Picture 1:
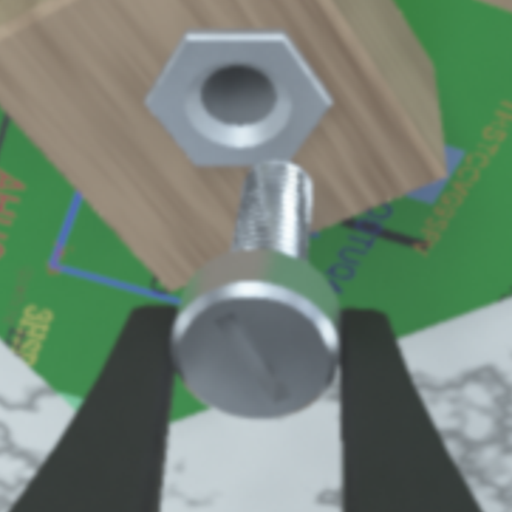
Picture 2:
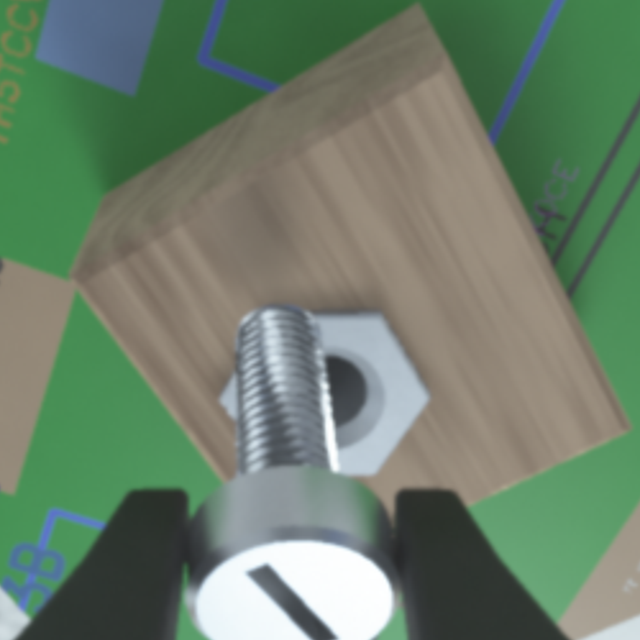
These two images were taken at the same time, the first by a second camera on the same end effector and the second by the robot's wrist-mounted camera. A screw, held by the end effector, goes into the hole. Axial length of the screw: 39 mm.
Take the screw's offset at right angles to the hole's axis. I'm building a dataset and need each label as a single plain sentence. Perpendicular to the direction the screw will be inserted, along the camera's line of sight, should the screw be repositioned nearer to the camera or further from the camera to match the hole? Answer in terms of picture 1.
It should be repositioned nearer to the camera.

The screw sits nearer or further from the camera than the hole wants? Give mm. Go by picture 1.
Further, 10.7 mm.

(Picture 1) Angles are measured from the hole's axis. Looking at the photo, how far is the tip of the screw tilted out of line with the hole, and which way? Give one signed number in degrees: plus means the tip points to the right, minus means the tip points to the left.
3.2°

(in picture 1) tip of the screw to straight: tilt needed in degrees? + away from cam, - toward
-11.5°

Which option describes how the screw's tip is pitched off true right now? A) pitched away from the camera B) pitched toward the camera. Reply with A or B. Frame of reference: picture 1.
A

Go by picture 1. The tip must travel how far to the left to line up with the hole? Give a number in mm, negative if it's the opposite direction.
6.2

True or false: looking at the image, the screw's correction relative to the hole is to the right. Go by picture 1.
False

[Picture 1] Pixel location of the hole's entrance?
(237, 105)

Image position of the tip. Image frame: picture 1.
(277, 188)

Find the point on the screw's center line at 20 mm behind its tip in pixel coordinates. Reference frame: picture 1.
(266, 266)

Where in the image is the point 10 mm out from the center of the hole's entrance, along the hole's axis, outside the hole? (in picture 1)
(234, 150)

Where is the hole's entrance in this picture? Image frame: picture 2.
(325, 400)

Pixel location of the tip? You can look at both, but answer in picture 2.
(278, 336)

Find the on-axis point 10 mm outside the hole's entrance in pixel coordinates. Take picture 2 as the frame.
(327, 443)

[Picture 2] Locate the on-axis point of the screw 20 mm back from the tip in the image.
(285, 458)

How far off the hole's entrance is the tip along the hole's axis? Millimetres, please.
4.8 mm

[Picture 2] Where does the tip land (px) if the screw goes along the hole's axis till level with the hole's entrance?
(279, 318)

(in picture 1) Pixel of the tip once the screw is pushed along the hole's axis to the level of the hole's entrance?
(278, 167)
